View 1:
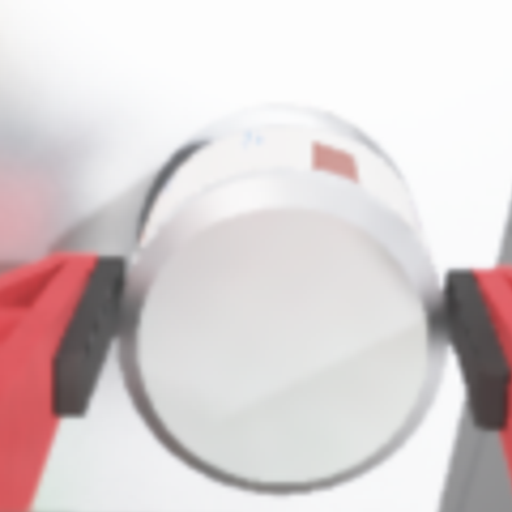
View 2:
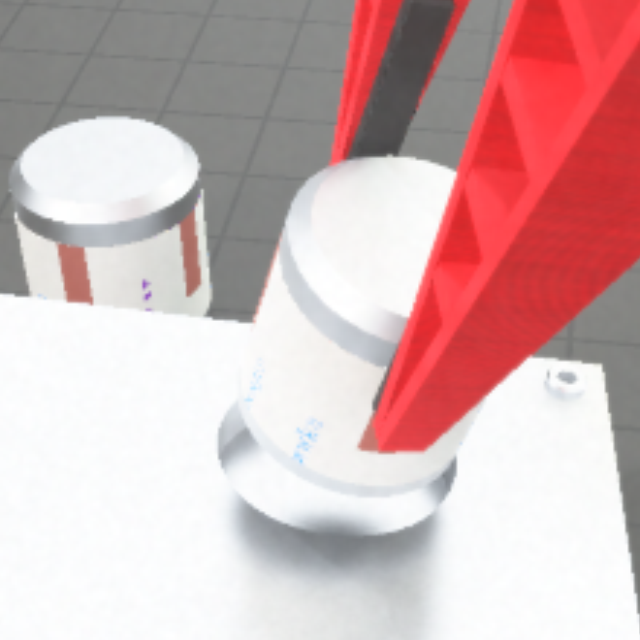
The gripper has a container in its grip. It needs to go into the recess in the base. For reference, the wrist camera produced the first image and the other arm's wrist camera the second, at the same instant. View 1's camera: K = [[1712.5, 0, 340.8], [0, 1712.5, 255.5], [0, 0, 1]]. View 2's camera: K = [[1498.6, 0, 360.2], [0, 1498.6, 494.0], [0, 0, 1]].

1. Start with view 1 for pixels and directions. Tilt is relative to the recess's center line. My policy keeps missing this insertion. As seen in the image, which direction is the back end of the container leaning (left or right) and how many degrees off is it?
Left, 11 degrees
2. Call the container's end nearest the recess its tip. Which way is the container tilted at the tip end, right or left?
Right
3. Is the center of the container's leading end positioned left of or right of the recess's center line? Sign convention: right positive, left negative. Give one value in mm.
-1
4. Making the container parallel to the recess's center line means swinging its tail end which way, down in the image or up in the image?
up
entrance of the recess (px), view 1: [281, 247]
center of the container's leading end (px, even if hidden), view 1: [286, 258]
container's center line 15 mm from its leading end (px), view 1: [284, 299]
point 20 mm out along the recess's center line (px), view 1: [321, 275]
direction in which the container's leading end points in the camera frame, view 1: [-0.02, -0.24, 0.97]
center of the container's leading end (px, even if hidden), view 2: [347, 411]
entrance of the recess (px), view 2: [337, 449]
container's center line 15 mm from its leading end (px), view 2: [382, 329]
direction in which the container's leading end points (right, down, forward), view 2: [-0.27, 0.57, 0.78]
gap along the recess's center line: 7 mm
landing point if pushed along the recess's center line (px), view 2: [340, 453]
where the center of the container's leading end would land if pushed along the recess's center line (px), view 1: [273, 249]
